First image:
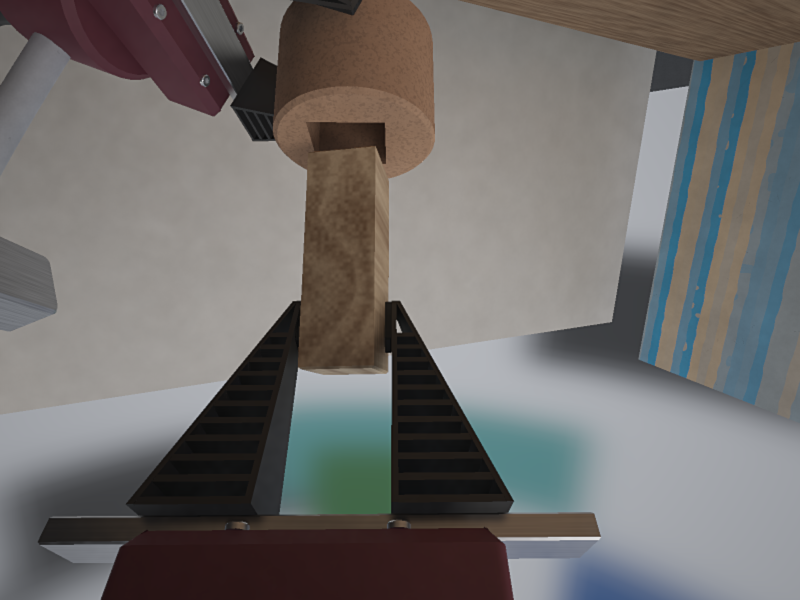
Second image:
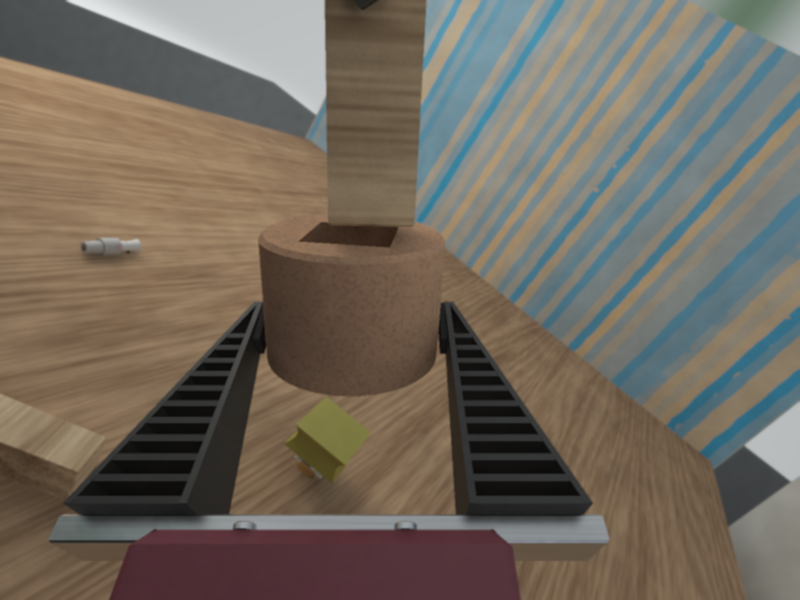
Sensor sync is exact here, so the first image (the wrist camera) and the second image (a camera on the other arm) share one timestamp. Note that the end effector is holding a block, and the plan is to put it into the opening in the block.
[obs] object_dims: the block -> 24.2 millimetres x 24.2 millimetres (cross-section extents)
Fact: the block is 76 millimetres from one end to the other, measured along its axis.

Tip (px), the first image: (350, 165)
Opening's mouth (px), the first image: (349, 144)
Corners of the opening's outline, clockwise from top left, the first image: (305, 122), (385, 122), (386, 164), (318, 163)
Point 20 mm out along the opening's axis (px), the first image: (347, 195)
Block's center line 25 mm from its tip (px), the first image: (349, 228)
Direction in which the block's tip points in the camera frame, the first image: [0.00, -0.97, 0.24]
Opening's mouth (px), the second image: (352, 233)
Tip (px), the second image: (370, 217)
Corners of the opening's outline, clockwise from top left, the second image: (297, 241), (321, 221), (398, 226), (390, 247)
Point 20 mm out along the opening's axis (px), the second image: (352, 166)
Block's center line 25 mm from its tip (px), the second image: (372, 130)
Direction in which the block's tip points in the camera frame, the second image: [-0.04, 0.93, 0.37]
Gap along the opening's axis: 5.2 mm
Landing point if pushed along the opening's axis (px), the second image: (370, 234)
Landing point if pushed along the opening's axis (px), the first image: (351, 153)
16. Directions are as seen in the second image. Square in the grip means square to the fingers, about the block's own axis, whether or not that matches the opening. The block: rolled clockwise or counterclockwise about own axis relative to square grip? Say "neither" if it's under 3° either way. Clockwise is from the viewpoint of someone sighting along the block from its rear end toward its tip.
Counterclockwise
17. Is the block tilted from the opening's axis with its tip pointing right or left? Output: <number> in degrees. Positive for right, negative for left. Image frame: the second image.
0
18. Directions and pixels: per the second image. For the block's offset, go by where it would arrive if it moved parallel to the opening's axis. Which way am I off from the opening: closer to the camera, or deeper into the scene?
Closer to the camera.
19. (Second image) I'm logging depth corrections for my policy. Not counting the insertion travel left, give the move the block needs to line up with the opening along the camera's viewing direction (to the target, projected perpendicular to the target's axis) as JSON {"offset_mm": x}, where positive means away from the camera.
{"offset_mm": 0.7}
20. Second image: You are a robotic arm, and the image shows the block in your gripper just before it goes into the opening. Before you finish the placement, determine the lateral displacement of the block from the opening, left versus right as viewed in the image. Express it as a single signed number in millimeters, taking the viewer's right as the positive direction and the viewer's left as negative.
+5.5 mm
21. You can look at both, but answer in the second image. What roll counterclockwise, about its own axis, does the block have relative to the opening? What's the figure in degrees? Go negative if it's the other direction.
10
